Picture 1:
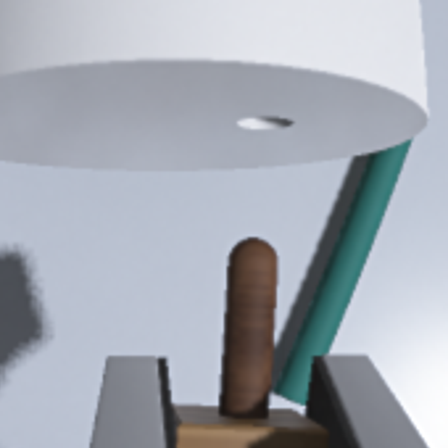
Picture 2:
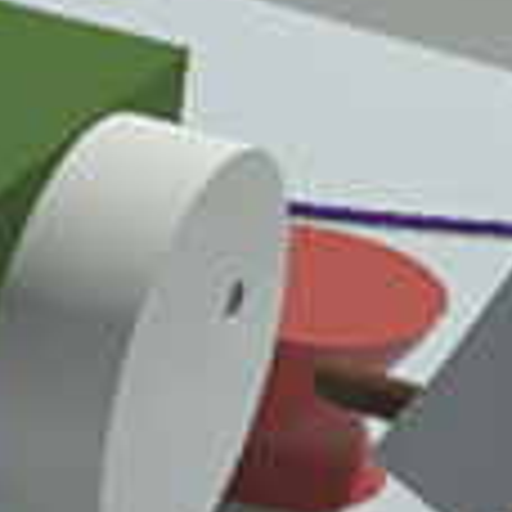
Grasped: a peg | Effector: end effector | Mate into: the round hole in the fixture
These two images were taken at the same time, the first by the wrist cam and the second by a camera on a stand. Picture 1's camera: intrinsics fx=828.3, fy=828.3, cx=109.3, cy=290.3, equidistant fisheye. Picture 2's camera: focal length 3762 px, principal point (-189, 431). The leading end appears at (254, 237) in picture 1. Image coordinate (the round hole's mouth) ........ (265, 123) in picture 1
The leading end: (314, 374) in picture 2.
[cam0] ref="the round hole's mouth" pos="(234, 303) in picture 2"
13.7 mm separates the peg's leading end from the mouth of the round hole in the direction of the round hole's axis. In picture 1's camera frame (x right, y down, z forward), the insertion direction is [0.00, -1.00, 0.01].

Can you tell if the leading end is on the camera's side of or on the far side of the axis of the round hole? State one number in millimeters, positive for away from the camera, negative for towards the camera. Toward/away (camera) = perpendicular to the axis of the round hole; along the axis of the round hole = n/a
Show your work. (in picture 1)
Picture 1: leading end at (254, 237), round hole at (265, 123)
Picture 2: leading end at (314, 374), round hole at (234, 303)
Let g be the gap along the axis, d the offset away from picture 1's camera, and s the offset to the right in picture 1
s ≈ -1.7 mm
In picture 1 it looks 14.9 mm out along the axis: 0.98 g + 0.21 d = 14.9
In picture 2 it looks 6.8 mm across the axis (down is positive): 0.8 d - 0.6 s = 6.8
Solving: g = 13.7 mm, d = 7.2 mm
Final answer: 7.2

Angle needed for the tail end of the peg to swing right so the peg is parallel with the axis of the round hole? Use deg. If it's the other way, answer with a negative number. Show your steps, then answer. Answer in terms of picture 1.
Leading end at (254, 237)
20 mm back along its center line: (245, 390)
If it were straight, that would be at (254, 390)
The difference has a component of 8.9 px left
At about 7.6 px/mm, that's 8.9 / 7.6 = 1.2 mm
Its tail end leans asin(1.2 / 20) = 3° that way, so its leading end points right
Final answer: 3

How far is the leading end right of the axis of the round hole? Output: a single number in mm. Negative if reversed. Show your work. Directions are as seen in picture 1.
Leading end at (254, 237), round hole at (265, 123)
Gap along the axis ≈ 13.7 mm
Pushed straight in, it lands at (252, 134)
Its miss has a component of 13.3 px left
Scale that way ≈ 7.78 px/mm
Offset = 13.3 / 7.78 = 1.7 mm
Final answer: -1.7

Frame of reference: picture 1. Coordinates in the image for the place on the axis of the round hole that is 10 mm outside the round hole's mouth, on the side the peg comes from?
(267, 203)

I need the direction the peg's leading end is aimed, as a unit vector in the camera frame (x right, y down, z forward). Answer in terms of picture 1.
[0.06, -1.00, 0.00]

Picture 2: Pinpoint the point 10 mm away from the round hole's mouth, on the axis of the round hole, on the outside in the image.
(298, 321)

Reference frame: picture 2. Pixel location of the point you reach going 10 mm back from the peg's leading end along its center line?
(377, 395)

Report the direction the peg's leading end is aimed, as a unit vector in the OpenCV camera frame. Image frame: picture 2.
[-0.85, -0.30, 0.43]

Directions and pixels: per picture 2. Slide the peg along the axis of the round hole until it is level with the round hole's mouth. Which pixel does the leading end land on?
(227, 349)
